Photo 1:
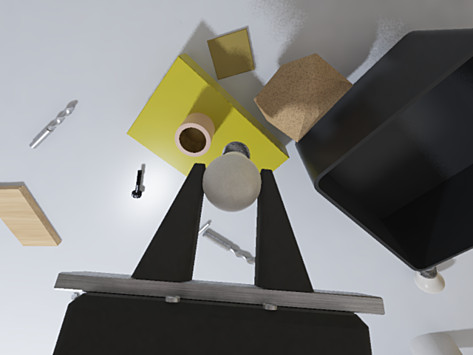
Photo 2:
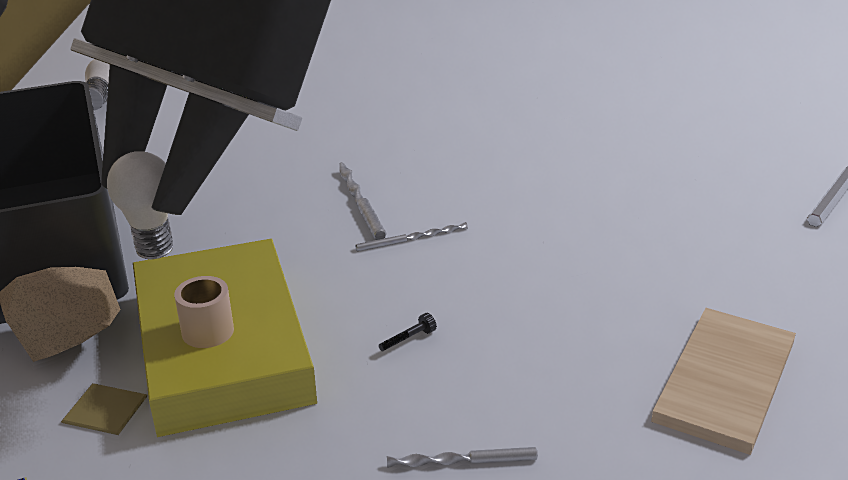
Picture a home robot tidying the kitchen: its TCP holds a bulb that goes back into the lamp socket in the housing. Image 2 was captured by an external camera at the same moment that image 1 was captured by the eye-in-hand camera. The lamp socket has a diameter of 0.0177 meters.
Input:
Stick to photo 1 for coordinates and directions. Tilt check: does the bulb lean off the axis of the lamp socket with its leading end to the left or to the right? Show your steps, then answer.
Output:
Leading end at (236, 153)
30 mm back along its center line: (232, 177)
If it were straight, that would be at (234, 180)
The difference has a component of 2.6 px to the left
At about 2.01 px/mm, that's 2.6 / 2.01 = 1.3 mm
Its back end leans asin(1.3 / 30) = 2° that way, so its leading end points to the right
Answer: right
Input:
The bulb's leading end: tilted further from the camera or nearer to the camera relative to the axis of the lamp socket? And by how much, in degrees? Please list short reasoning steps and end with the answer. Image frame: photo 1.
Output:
Leading end at (236, 153)
30 mm back along its center line: (232, 177)
If it were straight, that would be at (234, 180)
The difference has a component of 2.0 px nearer to the camera
At about 1.73 px/mm, that's 2.0 / 1.73 = 1.2 mm
Its back end leans asin(1.2 / 30) = 2° that way, so its leading end points further from the camera
Answer: 2° further
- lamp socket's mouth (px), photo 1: (192, 140)
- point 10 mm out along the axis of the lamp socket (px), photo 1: (189, 147)
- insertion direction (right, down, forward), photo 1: [0.03, -0.53, 0.85]
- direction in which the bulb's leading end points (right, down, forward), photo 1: [0.06, -0.49, 0.87]
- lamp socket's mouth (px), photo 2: (201, 291)
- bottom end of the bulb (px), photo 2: (154, 248)
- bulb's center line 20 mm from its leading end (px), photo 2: (146, 212)
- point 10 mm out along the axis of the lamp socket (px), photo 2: (198, 272)
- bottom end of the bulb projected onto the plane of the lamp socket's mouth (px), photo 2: (158, 268)
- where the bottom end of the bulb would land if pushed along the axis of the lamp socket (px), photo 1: (236, 146)
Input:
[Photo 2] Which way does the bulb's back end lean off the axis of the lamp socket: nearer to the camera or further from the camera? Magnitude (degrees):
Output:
3° nearer
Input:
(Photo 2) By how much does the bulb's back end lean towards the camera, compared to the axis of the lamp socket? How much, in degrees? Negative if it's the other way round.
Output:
3
